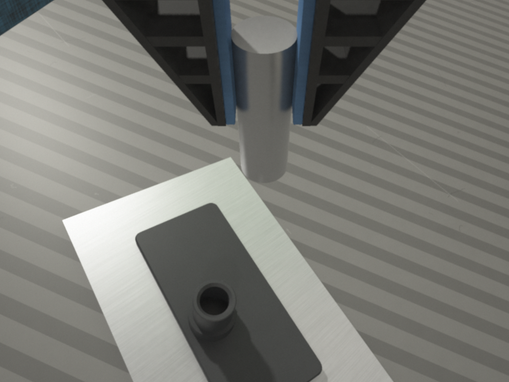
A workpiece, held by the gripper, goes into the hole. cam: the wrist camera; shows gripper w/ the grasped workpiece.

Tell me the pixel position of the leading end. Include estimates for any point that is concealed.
(264, 164)
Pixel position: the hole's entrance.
(214, 299)
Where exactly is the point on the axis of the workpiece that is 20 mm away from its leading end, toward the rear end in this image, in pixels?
(264, 100)
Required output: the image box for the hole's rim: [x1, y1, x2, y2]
[199, 285, 229, 314]
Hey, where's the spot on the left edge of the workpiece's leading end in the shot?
(241, 162)
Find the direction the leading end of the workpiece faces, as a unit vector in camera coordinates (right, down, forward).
[0.00, 0.55, 0.83]
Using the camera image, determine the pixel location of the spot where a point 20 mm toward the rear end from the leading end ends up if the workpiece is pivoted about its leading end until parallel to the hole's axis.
(279, 102)
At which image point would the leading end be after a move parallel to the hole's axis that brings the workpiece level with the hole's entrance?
(231, 293)
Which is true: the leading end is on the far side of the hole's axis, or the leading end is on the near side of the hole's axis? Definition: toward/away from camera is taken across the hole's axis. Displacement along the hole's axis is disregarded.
Far side
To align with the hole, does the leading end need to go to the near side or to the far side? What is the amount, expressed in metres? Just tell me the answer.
Near side, 0.0042 m
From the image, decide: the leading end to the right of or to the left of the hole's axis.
Right
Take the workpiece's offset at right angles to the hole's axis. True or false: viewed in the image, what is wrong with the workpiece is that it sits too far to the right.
True
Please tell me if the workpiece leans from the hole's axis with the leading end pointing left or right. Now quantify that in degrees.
Right, 9 degrees
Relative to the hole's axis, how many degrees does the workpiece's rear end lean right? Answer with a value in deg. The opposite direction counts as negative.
-9
